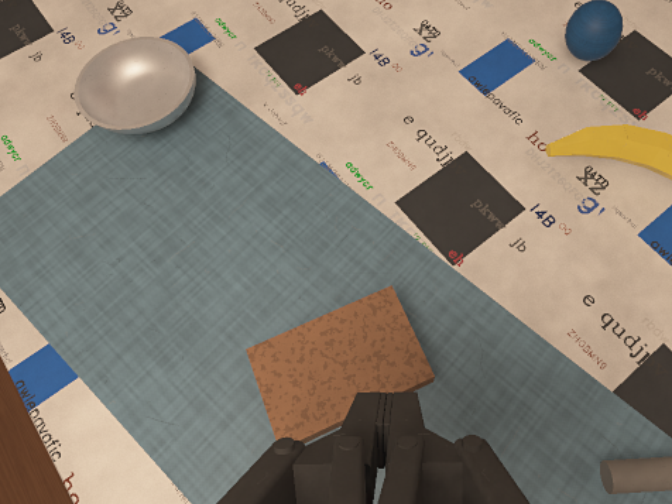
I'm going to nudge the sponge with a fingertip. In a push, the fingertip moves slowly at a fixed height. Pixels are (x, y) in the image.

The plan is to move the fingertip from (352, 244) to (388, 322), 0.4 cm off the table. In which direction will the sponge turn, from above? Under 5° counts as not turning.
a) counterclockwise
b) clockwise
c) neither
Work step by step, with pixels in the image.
In the image, it goes mostly down.
The center of mass is at (342, 366).
The push's line passes right of the center of mass.
Pushing down, right of the center of mass, turns it clockwise.
Answer: b
